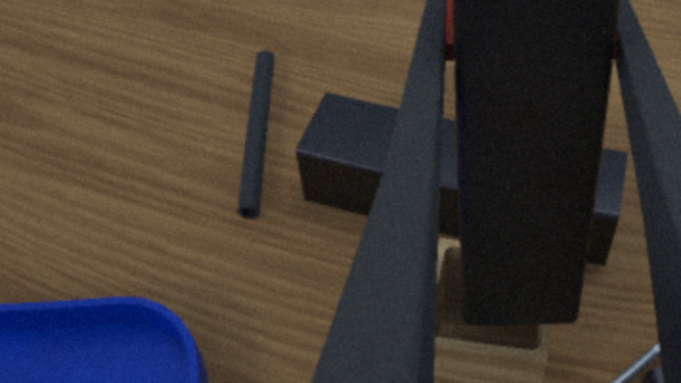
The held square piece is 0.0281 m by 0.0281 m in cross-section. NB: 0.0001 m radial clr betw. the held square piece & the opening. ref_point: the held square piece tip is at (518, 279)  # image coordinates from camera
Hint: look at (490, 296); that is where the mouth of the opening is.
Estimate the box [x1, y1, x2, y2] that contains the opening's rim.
[426, 245, 550, 351]

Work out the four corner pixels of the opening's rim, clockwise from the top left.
(445, 245), (550, 259), (540, 351), (426, 335)

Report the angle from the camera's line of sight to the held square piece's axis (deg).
36

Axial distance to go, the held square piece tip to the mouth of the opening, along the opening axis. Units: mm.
7.5 mm

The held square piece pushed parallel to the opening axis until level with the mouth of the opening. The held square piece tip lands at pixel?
(516, 294)

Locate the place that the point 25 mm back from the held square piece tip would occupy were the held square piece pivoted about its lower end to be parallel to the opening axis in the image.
(527, 223)

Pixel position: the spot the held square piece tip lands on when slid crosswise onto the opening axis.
(492, 282)

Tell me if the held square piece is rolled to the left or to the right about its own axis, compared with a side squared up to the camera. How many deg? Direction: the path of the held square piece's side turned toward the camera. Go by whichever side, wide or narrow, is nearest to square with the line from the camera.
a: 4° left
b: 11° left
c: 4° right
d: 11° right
c

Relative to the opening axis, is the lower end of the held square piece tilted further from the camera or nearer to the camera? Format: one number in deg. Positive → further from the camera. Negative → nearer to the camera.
-4

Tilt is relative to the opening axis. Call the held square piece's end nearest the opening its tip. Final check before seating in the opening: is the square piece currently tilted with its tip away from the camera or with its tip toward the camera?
It is tilted with its tip 4° toward the camera.

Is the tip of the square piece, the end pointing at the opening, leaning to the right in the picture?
Yes

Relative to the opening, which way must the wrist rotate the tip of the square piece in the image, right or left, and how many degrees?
Left, 3 degrees

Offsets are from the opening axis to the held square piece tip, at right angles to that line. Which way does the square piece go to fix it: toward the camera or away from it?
Toward the camera, 1.7 mm.

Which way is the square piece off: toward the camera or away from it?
Away from the camera, 1.7 mm.

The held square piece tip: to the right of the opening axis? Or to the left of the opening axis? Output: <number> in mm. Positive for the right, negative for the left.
6.5

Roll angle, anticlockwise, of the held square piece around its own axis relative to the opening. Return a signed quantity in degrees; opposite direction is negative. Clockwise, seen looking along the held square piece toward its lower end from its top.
8

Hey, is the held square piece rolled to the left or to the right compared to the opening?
right

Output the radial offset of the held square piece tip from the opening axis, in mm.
6.7
